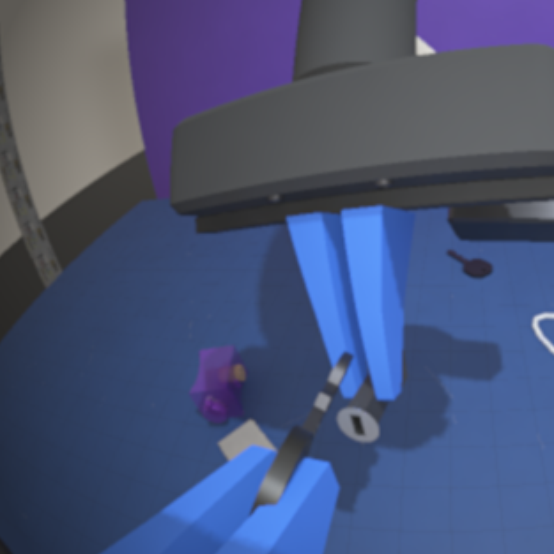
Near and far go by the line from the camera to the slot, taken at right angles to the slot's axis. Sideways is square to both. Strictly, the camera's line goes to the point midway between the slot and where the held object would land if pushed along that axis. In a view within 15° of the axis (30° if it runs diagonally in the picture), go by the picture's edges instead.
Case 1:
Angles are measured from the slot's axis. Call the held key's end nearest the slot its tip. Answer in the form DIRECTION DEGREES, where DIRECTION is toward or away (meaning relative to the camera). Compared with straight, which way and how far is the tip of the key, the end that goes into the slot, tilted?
toward 9
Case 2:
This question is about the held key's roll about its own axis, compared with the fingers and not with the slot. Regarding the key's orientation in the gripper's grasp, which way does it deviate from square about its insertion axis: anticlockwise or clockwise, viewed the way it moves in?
Clockwise
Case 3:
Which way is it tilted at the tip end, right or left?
left
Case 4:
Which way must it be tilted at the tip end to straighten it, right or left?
right
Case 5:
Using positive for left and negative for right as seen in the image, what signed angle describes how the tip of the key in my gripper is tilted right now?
5°
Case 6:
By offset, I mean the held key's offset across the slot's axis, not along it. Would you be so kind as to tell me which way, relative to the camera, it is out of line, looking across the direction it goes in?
Toward the camera
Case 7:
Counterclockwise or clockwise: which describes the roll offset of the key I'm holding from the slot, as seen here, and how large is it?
Clockwise, 30°.
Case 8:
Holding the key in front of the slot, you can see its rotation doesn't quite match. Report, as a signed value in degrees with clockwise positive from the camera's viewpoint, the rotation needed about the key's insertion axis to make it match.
-30 degrees
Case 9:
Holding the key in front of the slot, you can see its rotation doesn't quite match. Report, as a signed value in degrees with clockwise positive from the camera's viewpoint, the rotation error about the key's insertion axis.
+30 degrees
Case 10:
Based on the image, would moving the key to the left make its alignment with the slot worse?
Yes
